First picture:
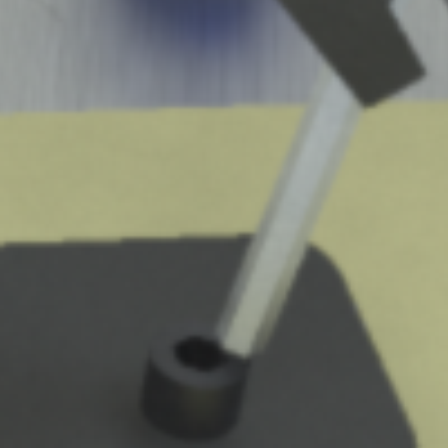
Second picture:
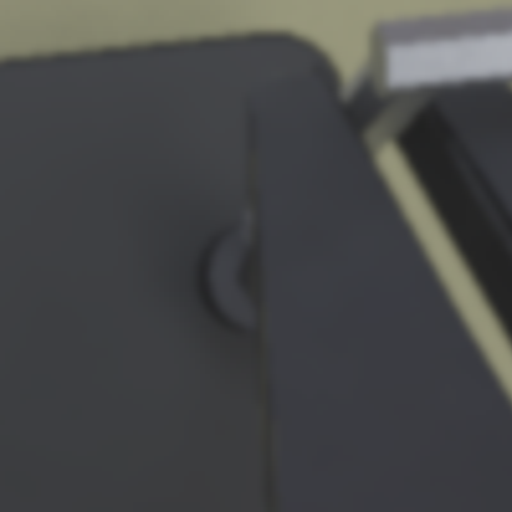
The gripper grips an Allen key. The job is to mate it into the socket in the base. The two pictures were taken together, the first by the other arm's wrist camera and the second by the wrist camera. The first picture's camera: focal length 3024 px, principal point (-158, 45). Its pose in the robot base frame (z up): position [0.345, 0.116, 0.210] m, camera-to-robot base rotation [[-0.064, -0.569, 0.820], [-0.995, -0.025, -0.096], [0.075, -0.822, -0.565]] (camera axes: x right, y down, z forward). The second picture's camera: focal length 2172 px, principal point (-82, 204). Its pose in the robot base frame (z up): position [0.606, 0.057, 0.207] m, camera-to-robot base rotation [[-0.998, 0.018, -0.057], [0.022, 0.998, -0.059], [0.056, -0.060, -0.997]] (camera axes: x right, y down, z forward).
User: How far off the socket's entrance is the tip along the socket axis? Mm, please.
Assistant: 1.4 mm
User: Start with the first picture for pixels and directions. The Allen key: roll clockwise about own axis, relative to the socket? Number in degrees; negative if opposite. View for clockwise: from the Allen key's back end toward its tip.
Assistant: 0.0
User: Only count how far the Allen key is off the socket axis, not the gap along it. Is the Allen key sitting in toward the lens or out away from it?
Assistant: out
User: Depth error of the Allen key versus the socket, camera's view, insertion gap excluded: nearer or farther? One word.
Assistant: farther
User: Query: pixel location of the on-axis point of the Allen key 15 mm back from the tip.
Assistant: (288, 220)
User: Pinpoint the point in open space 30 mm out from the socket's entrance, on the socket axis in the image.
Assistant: (246, 102)
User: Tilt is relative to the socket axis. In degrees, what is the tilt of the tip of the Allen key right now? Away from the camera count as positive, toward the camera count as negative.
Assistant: -4.2°
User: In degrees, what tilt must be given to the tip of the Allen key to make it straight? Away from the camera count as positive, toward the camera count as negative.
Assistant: +4.2°
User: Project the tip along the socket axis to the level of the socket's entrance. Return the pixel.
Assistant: (236, 353)
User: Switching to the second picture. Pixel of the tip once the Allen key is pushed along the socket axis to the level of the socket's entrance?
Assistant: (264, 232)
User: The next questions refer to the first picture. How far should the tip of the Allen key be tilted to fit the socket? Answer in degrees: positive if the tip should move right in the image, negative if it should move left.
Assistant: +9.1°
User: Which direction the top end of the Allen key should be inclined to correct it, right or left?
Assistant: It should be inclined to the left.
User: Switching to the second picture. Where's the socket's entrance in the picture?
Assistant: (267, 275)
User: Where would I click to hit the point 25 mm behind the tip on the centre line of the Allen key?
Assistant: (330, 158)
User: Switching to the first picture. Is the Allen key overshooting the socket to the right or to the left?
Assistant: right
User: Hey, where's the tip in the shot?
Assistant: (238, 342)
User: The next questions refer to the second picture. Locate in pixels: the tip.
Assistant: (267, 232)
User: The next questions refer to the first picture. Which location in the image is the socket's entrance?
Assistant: (199, 353)
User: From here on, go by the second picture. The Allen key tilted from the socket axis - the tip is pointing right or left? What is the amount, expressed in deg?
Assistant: 1.6° right
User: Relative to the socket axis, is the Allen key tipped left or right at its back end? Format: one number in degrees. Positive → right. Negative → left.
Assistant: -1.6
